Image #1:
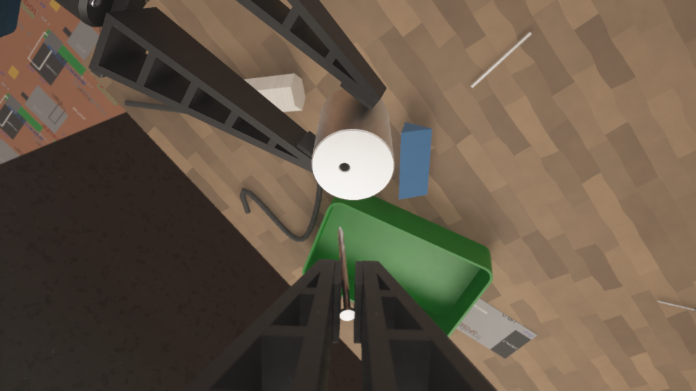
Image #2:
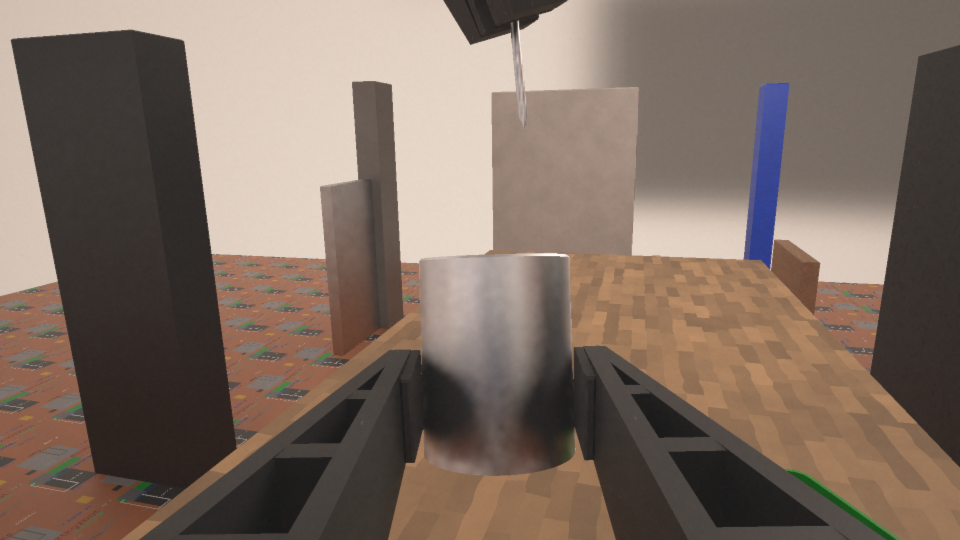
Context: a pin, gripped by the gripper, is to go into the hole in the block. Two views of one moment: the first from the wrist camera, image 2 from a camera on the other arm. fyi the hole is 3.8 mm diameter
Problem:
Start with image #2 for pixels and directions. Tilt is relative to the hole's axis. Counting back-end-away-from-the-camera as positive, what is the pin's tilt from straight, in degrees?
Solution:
4 degrees
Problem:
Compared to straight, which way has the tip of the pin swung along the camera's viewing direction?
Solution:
Toward the camera
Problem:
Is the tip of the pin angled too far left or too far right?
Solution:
Too far right
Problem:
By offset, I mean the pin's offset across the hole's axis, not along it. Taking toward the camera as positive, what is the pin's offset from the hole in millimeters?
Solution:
-3.1 mm
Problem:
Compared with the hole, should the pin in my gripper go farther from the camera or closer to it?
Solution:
It should go closer to the camera.
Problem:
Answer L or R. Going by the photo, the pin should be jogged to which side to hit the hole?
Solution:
L
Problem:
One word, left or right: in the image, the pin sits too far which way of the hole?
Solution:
right
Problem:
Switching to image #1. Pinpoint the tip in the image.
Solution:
(339, 226)
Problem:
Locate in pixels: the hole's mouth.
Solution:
(344, 167)
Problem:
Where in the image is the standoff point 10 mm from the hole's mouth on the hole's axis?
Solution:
(343, 182)
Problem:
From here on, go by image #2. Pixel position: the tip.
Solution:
(524, 127)
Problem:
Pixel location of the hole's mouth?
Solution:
(503, 256)
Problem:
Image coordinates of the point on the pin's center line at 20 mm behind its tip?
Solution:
(515, 39)
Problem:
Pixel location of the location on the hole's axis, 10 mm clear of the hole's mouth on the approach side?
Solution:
(502, 209)
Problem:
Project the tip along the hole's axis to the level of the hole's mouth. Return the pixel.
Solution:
(527, 256)
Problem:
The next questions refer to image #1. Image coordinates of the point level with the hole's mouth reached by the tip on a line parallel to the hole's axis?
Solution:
(342, 180)
